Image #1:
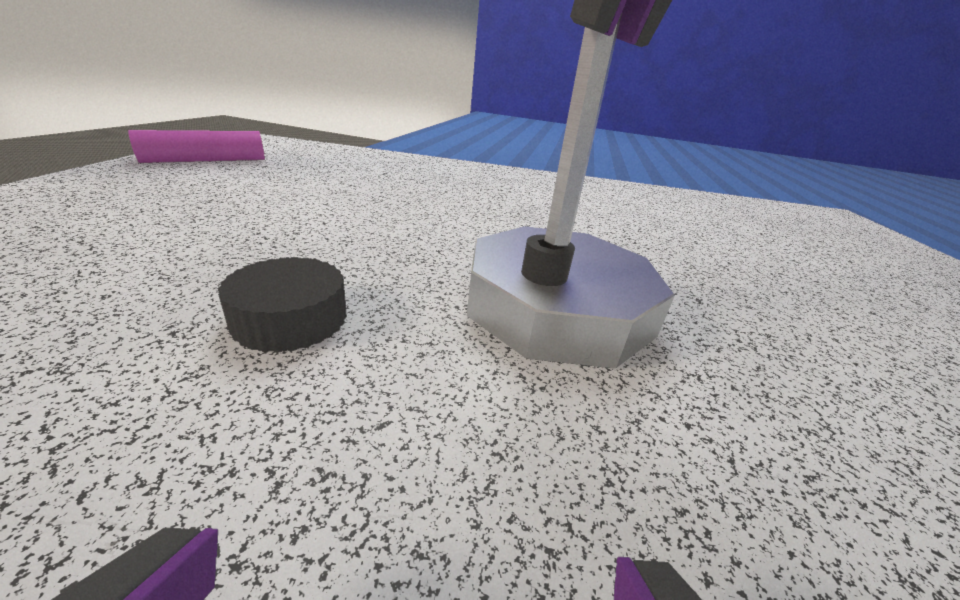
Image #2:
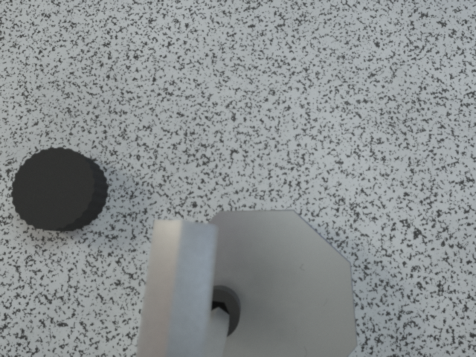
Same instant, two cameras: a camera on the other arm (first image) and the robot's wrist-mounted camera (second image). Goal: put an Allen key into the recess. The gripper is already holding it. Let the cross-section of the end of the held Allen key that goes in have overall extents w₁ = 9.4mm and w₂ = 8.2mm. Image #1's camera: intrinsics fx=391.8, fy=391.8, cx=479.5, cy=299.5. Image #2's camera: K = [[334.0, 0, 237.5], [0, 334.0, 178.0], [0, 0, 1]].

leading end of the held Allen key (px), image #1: [557, 242]
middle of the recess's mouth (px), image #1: [550, 243]
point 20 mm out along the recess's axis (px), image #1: [562, 187]
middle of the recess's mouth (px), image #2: [216, 314]
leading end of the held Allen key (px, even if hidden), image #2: [217, 320]
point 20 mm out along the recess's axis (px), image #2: [209, 327]
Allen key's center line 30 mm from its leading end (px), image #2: [208, 343]
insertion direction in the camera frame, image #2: [0.03, 0.19, 0.98]
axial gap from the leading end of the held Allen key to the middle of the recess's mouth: 1.3 mm
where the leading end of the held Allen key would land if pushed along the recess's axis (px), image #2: [217, 320]
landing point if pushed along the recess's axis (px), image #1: [556, 245]
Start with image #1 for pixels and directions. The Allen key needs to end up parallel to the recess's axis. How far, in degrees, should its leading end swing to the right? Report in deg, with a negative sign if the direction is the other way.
-1
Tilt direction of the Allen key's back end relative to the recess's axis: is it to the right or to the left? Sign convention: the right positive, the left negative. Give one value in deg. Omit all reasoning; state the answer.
-1
